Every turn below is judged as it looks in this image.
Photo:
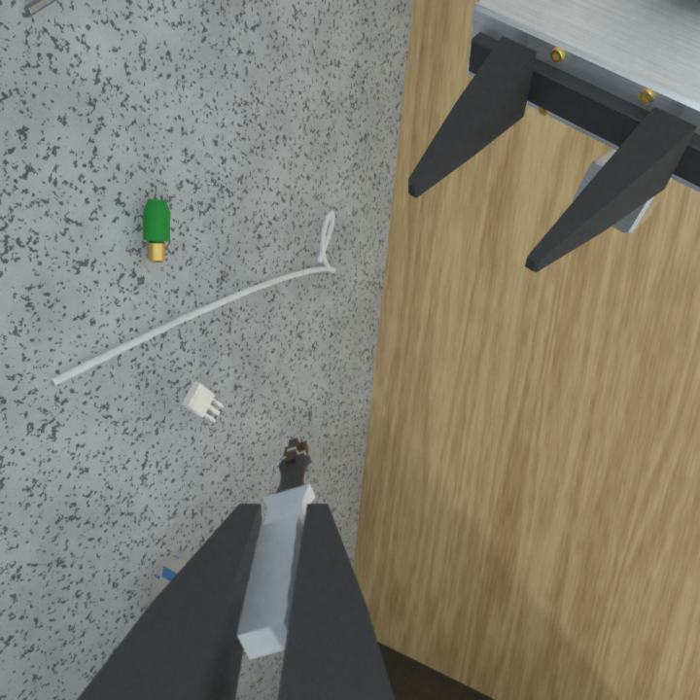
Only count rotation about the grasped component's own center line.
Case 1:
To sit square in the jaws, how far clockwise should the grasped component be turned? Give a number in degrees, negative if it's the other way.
19

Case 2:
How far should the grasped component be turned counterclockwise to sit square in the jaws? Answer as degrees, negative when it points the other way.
-19
